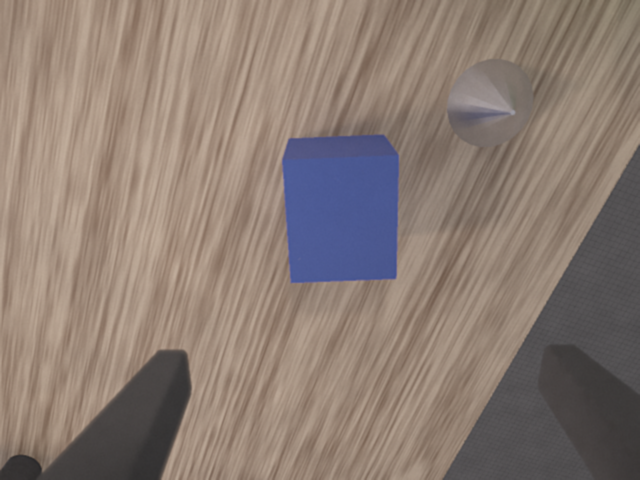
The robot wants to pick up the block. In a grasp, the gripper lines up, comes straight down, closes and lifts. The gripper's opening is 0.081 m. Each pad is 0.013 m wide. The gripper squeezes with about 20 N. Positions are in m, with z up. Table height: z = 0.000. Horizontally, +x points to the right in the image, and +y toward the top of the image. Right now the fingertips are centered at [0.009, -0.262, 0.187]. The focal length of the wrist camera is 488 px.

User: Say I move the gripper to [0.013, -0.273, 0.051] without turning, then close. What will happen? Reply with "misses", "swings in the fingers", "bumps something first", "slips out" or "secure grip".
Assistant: secure grip

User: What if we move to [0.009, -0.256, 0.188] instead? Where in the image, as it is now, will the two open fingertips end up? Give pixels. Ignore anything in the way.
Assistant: [186, 352] and [546, 347]

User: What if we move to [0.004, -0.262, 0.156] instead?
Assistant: [198, 304] and [478, 301]

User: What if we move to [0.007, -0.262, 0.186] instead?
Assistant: [181, 370] and [530, 365]
